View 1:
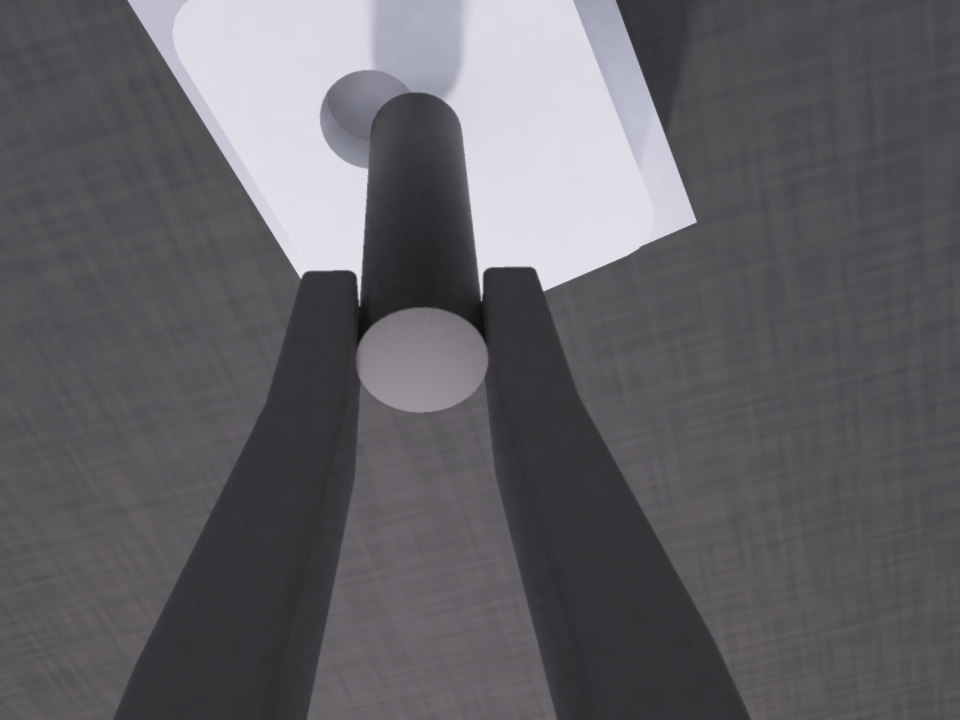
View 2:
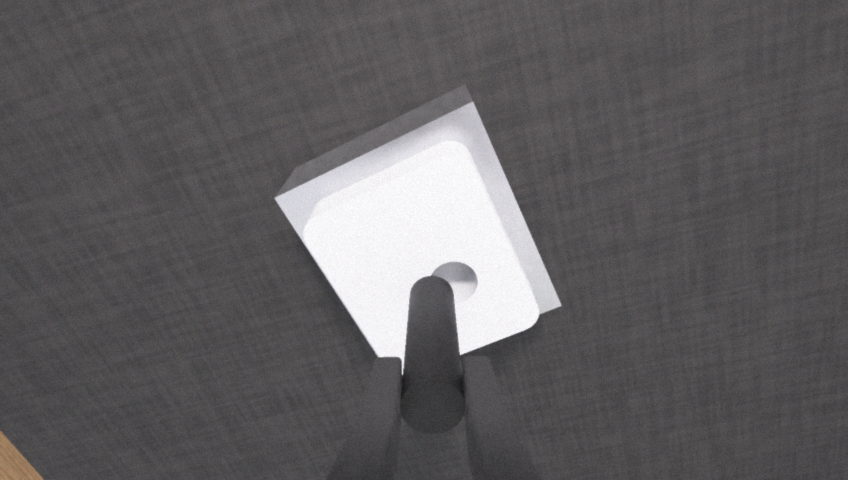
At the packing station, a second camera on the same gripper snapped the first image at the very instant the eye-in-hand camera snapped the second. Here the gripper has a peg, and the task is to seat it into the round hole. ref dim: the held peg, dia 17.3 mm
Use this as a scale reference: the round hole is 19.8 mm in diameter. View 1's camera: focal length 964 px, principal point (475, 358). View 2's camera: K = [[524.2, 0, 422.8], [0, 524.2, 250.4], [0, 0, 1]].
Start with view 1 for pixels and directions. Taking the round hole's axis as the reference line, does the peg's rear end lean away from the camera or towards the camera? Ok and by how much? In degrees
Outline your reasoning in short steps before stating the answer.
If it were straight, the peg would be seen about 18° from end-on
It's seen about 24° from end-on
Its rear end leans 24 - 18 = 6° away from the camera, so its tip points towards the camera
Final answer: Away, 6°

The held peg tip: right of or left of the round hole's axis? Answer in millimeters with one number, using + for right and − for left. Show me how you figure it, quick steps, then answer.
Tip at (416, 136), round hole at (370, 120)
Gap along the axis ≈ 10.0 mm
Pushed straight in, it lands at (416, 120)
Its miss has a component of 46.2 px right
Scale that way ≈ 5.11 px/mm
Offset = 46.2 / 5.11 = 9.0 mm
Final answer: 9.0

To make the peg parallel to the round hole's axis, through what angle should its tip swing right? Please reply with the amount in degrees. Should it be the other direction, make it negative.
1

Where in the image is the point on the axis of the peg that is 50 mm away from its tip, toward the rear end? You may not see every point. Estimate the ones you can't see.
(420, 280)

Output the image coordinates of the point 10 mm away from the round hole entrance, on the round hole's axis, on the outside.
(368, 136)

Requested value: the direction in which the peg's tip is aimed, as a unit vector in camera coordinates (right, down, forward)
[-0.06, -0.61, 0.79]

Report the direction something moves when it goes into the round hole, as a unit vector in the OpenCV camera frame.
[-0.05, -0.51, 0.86]

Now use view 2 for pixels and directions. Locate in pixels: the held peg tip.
(431, 296)

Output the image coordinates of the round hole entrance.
(453, 282)

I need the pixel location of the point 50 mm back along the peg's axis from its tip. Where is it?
(432, 366)

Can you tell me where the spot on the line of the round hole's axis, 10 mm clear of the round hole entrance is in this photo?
(455, 295)

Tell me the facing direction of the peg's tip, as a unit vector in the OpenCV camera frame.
[0.01, -0.34, 0.94]

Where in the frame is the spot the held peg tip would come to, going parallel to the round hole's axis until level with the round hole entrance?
(431, 283)
